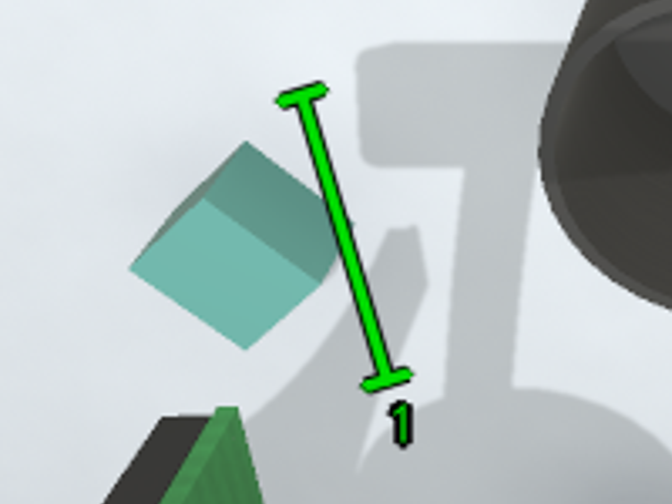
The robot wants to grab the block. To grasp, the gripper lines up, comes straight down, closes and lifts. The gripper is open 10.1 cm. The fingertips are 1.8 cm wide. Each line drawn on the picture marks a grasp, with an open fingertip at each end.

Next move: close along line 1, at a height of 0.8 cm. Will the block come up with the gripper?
No
